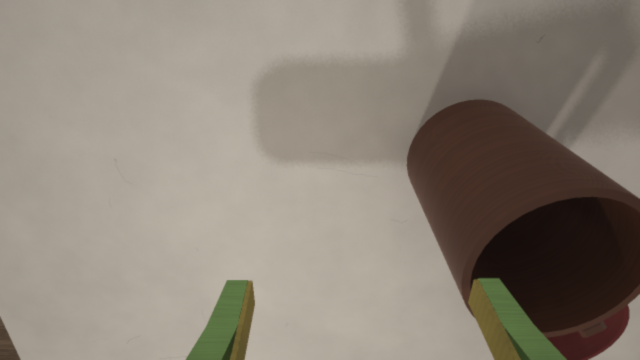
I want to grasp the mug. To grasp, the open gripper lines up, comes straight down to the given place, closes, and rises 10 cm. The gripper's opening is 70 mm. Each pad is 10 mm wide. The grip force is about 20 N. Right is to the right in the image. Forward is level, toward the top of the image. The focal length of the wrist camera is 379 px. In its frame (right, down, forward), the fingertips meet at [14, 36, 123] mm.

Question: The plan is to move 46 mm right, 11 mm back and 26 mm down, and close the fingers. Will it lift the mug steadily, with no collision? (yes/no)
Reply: yes
